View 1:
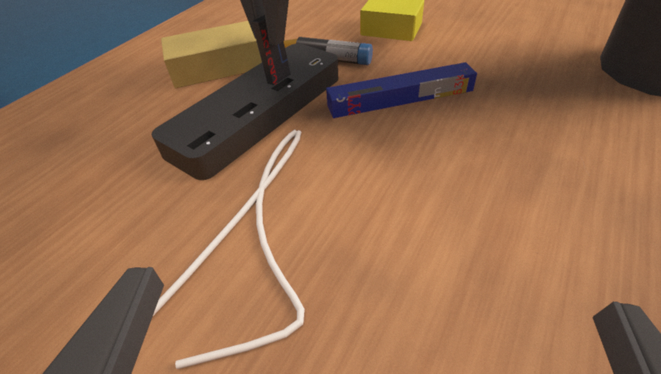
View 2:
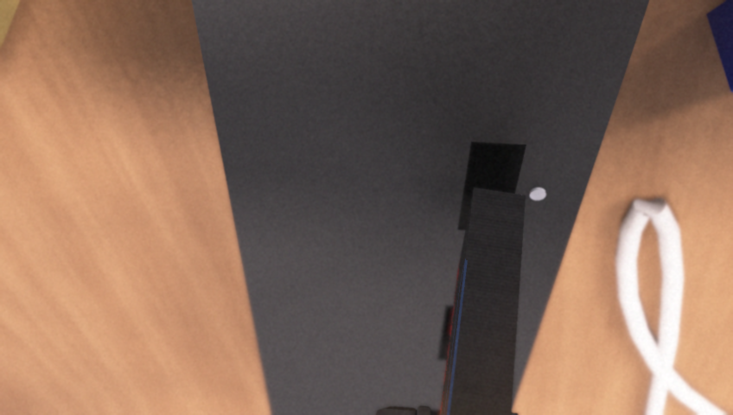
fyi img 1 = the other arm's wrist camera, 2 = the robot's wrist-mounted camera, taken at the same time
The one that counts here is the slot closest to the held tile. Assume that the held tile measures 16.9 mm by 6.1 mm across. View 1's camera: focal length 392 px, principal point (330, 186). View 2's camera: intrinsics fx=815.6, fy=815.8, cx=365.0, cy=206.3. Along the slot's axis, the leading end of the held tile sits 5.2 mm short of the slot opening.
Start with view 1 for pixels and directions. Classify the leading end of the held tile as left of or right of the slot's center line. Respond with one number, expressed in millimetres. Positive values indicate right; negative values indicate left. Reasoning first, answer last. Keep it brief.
Tip at (279, 79), slot at (282, 84)
Gap along the axis ≈ 5.2 mm
Pushed straight in, it lands at (280, 85)
Its miss has a component of 2.4 px left
Scale that way ≈ 1.45 px/mm
Offset = 2.4 / 1.45 = 1.7 mm
=> -1.7
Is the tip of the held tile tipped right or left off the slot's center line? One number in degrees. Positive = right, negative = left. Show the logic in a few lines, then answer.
Tip at (279, 79)
30 mm back along its center line: (268, 35)
If it were straight, that would be at (272, 36)
The difference has a component of 3.2 px left
At about 1.6 px/mm, that's 3.2 / 1.6 = 2.0 mm
Its back end leans asin(2.0 / 30) = 4° that way, so its tip points right
=> 4
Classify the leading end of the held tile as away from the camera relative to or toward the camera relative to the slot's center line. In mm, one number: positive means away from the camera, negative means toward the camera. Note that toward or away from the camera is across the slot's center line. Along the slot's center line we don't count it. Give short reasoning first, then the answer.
View 1: tip at (279, 79), slot at (282, 84)
View 2: tip at (489, 233), slot at (489, 190)
Let g be the gap along the axis, d the offset away from view 1's camera, and s the offset to the right in view 1
s ≈ -1.7 mm
In view 1 it looks 3.6 mm out along the axis: 0.86 g + 0.51 d = 3.6
In view 2 it looks 5.5 mm out along the axis: 0.76 g - 0.51 d - 0.4 s = 5.5
Solving: g = 5.2 mm, d = -1.7 mm
=> -1.7
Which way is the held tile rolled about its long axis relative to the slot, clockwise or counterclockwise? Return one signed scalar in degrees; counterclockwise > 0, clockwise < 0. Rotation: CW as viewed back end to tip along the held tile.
-1
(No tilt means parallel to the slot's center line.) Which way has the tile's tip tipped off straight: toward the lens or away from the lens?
Toward the lens, by 5°.
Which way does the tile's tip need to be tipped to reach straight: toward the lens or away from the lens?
Away from the lens, by 5°.
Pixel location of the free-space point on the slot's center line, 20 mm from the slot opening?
(278, 57)
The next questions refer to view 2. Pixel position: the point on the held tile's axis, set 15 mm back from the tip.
(479, 335)
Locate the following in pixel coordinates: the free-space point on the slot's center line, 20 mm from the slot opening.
(494, 324)
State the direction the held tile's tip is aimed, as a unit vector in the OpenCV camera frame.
[0.17, -0.76, 0.63]
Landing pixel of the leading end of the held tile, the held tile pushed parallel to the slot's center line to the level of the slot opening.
(488, 202)
